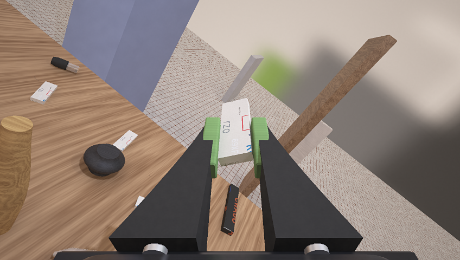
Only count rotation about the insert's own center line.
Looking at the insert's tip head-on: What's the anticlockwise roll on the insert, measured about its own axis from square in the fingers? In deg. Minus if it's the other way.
-15
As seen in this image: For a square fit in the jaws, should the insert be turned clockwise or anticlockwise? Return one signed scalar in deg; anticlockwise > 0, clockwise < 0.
-15
